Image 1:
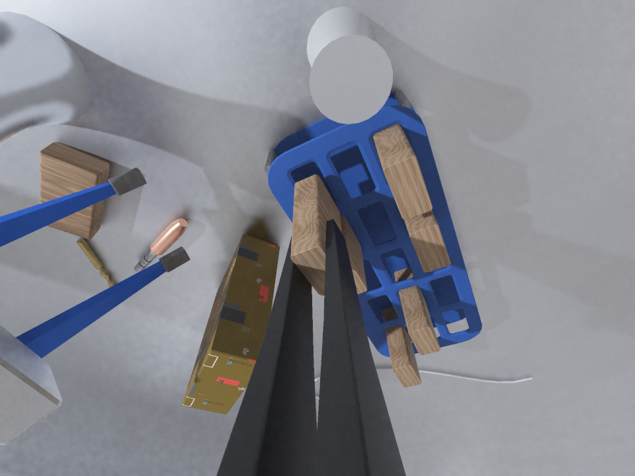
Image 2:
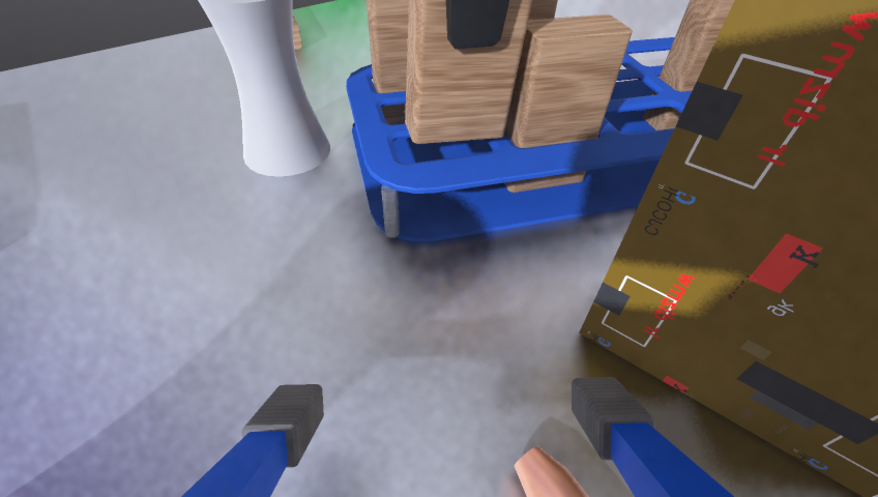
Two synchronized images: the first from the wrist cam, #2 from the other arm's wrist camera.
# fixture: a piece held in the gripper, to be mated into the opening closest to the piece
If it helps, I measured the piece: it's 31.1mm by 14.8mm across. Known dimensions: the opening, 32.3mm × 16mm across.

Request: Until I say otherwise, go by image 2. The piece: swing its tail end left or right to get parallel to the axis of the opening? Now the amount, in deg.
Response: Left, 3°

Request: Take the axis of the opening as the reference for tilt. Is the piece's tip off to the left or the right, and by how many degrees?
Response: The left, 3°

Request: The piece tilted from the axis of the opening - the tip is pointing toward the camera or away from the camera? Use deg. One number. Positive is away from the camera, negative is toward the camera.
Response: -1

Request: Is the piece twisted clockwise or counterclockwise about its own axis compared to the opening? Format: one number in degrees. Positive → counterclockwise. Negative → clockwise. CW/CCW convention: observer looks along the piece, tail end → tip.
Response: 0

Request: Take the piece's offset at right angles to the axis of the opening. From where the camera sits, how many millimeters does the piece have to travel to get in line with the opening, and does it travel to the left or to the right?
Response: 3.6 mm, to the left

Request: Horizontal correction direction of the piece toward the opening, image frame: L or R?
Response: L

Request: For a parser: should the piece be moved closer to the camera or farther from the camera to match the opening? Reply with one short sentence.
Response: It should be moved closer to the camera.

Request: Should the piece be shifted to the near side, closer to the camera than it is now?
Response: Yes
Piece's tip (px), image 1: [318, 199]
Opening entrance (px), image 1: [314, 189]
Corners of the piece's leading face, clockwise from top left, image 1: [293, 183], [317, 172], [340, 213], [318, 222]
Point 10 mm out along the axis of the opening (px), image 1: [314, 199]
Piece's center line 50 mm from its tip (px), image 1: [320, 263]
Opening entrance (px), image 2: [442, 142]
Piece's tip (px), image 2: [454, 129]
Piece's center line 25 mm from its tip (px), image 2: [463, 53]
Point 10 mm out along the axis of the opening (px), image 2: [443, 115]
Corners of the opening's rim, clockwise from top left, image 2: [391, 135], [480, 124], [495, 149], [400, 162]
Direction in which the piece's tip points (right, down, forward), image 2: [-0.08, 0.69, 0.72]
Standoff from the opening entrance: 4.5 mm
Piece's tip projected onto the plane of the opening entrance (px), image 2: [453, 140]
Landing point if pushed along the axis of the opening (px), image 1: [318, 194]
